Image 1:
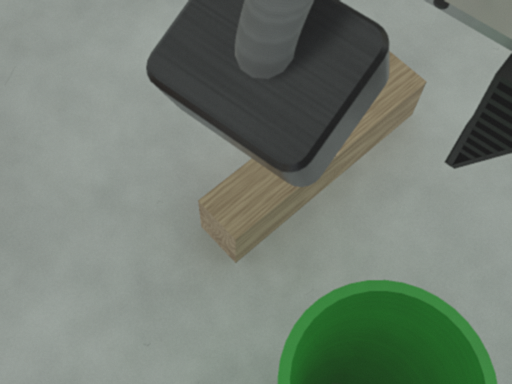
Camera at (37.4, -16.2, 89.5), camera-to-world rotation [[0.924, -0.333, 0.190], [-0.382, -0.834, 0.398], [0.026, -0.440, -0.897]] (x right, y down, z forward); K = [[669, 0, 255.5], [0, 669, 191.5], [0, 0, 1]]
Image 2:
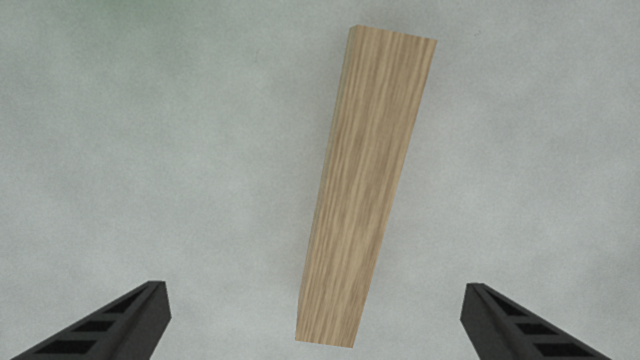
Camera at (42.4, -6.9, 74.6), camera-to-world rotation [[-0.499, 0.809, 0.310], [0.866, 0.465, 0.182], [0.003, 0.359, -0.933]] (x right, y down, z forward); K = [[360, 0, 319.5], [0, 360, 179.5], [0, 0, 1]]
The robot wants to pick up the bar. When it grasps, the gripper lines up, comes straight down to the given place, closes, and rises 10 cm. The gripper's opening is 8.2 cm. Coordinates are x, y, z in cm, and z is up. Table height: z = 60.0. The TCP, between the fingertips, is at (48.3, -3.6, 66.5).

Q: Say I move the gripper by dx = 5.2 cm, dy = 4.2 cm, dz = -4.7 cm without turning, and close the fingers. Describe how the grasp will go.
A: The fingers miss it, and close on air.

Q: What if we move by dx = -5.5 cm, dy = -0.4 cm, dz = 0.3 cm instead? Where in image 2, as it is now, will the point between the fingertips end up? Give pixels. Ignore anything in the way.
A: (425, 128)

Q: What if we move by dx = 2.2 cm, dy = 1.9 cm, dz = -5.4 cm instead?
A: (329, 271)

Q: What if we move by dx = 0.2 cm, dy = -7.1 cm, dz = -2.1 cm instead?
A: (107, 160)

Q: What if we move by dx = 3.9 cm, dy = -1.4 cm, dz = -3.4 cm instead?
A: (235, 297)
